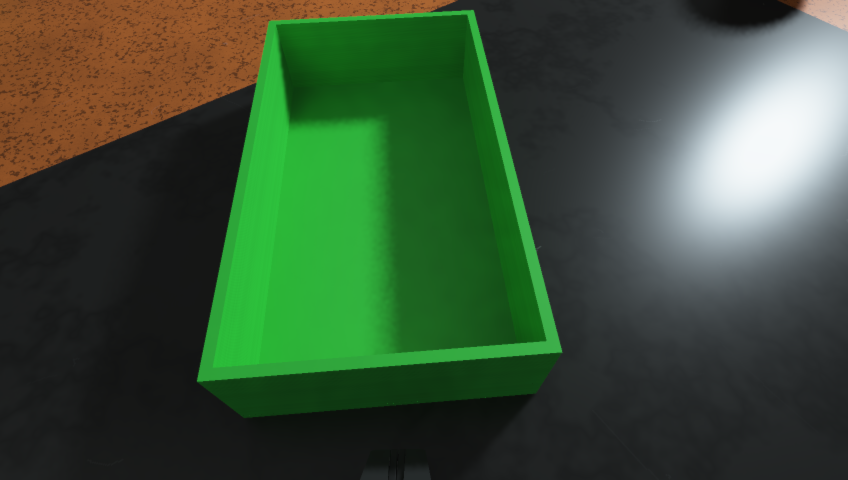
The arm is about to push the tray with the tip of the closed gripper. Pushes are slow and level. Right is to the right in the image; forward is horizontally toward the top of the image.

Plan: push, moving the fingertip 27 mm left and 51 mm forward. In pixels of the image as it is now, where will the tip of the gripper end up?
[335, 317]

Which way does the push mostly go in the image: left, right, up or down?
up

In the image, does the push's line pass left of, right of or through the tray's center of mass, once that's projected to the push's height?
Left of it

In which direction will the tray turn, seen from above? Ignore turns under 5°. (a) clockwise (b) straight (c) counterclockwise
a
